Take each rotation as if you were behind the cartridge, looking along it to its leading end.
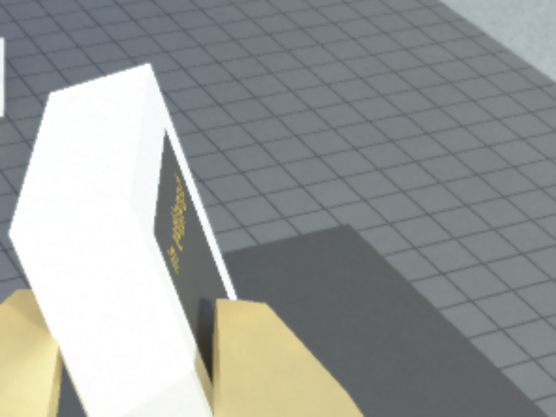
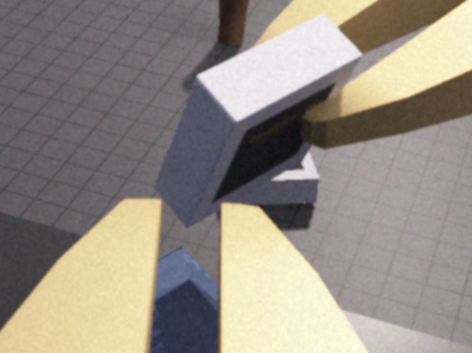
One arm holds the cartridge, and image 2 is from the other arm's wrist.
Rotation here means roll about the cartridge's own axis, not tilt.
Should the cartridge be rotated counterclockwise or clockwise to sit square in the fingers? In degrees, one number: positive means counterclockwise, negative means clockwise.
-22
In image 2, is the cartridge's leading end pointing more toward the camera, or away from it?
Toward
